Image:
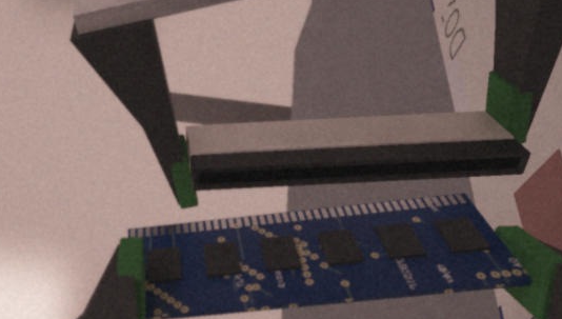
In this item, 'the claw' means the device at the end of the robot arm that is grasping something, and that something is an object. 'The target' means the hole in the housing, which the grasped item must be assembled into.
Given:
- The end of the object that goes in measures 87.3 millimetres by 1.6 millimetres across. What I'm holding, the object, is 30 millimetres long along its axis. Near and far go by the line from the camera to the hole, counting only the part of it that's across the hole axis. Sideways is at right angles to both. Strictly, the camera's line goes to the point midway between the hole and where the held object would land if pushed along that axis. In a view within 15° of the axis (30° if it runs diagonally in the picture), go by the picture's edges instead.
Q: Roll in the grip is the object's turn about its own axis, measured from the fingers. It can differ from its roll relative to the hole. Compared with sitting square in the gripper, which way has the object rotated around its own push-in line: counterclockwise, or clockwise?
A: It has rotated counterclockwise, by 5.6 degrees.
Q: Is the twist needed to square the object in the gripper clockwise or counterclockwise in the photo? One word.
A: clockwise
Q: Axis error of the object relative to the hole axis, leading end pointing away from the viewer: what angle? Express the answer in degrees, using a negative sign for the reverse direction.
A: 0.9
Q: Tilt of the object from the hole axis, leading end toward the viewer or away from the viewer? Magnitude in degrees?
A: away, 0.9 deg
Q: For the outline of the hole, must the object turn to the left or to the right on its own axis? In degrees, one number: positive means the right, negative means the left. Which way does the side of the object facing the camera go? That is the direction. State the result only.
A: 5.6
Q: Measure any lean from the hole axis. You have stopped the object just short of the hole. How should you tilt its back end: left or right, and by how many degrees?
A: Right, 1.5°
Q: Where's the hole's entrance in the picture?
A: [360, 171]
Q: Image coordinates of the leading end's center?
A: [292, 213]
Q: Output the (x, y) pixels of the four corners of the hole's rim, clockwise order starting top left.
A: [200, 174], [522, 158], [518, 169], [199, 185]
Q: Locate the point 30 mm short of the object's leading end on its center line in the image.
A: [323, 302]
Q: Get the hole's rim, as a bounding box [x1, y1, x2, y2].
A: [199, 158, 522, 185]
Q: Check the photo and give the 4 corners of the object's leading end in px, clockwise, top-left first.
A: [135, 227], [456, 193], [455, 198], [136, 231]
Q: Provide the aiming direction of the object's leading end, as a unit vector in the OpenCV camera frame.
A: [0.00, -0.52, 0.85]
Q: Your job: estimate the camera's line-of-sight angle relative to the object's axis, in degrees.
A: 42.0 deg
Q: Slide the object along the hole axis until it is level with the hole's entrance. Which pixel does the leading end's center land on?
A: [281, 184]
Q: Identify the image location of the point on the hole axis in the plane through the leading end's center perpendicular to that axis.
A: [377, 199]
